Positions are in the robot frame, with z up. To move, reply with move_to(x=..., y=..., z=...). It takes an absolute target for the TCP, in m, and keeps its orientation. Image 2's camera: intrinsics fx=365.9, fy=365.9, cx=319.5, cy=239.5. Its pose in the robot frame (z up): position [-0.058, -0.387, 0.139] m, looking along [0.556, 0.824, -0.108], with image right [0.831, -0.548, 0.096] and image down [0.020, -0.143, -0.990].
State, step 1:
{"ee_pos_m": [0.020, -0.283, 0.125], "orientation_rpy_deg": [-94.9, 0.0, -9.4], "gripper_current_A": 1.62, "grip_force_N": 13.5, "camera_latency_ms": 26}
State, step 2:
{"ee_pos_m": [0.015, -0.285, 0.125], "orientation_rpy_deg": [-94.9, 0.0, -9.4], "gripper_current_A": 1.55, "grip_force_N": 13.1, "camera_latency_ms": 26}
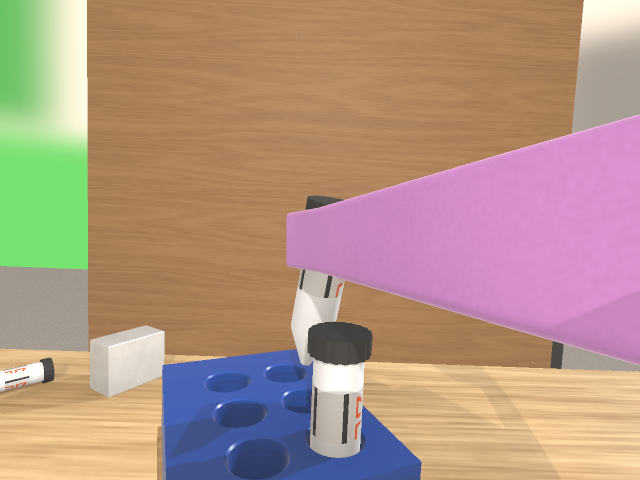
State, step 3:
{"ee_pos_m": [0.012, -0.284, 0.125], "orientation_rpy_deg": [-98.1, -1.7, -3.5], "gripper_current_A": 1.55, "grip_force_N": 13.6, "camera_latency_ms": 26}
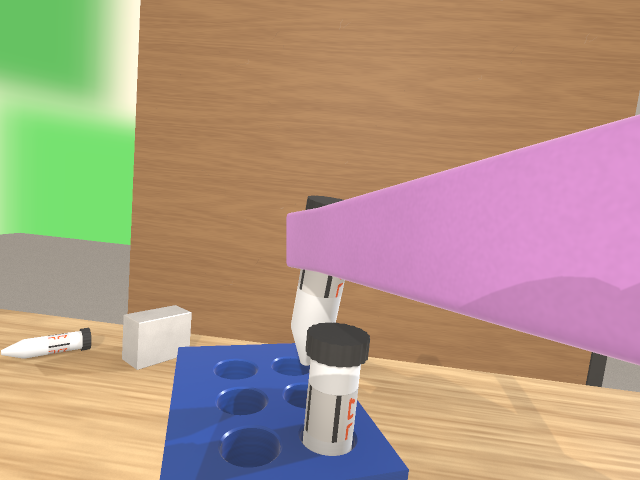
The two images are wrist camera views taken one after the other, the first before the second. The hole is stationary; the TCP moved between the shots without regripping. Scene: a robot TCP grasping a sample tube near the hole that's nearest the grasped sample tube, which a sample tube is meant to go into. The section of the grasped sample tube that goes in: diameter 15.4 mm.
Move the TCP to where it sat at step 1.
move_to(x=0.020, y=-0.283, z=0.125)

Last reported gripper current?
1.55 A
